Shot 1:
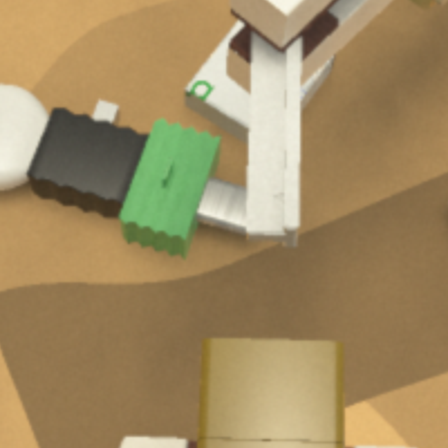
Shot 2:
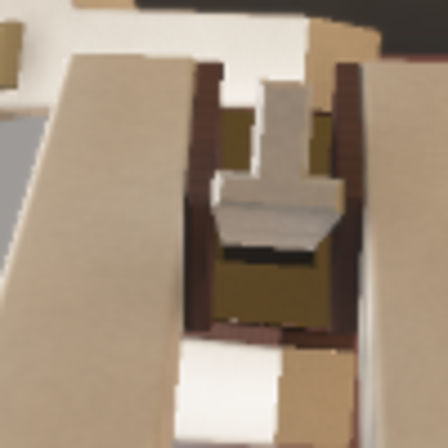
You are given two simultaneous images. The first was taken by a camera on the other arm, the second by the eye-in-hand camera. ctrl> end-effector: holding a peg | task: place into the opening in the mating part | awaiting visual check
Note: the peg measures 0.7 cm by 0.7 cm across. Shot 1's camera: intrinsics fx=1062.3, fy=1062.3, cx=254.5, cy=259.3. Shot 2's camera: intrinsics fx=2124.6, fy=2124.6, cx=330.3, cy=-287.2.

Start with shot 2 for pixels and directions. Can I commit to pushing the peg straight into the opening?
Yes. It's lined up and straight, so push it straight in.
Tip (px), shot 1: x=271, y=238
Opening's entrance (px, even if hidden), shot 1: x=271, y=358
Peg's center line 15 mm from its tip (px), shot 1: x=273, y=140
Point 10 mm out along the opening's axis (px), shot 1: x=273, y=286
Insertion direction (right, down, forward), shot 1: [-0.03, 0.93, -0.36]
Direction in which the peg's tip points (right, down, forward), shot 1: [-0.03, 0.93, -0.36]
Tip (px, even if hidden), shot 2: x=271, y=201
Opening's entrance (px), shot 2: x=271, y=216
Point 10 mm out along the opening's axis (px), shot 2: x=272, y=210
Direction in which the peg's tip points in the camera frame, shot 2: [-0.04, 0.28, 0.96]
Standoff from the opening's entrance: 1.70 cm
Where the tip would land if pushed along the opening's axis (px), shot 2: x=270, y=212
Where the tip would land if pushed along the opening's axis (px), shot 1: x=268, y=358
